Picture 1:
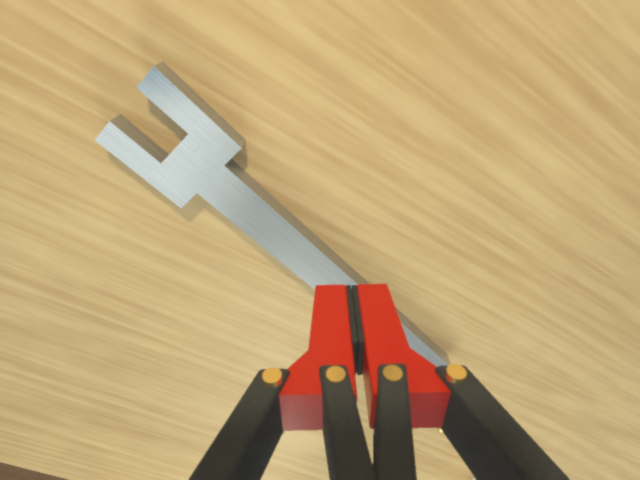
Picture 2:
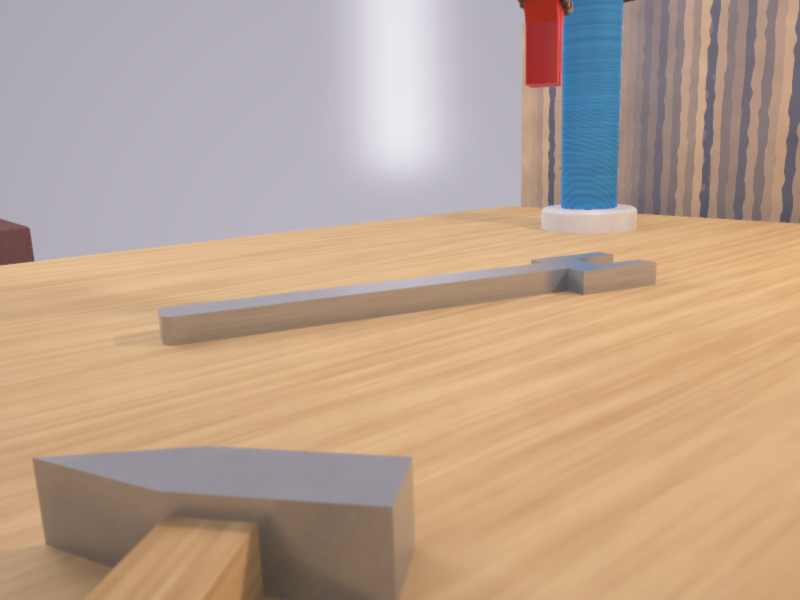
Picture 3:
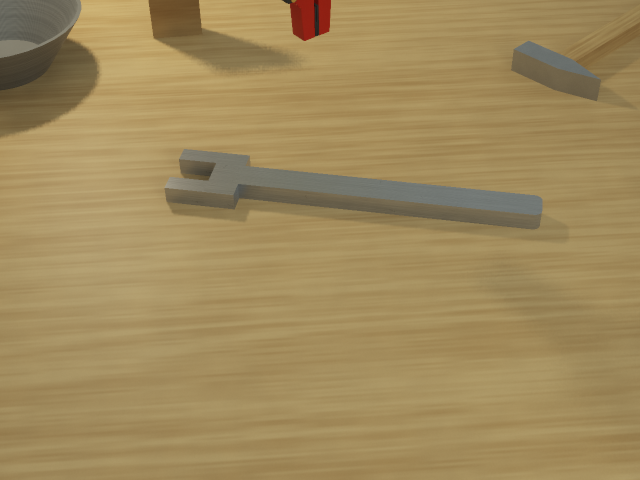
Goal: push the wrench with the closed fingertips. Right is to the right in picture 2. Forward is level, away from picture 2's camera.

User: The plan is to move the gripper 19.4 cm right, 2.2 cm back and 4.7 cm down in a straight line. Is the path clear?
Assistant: Yes.
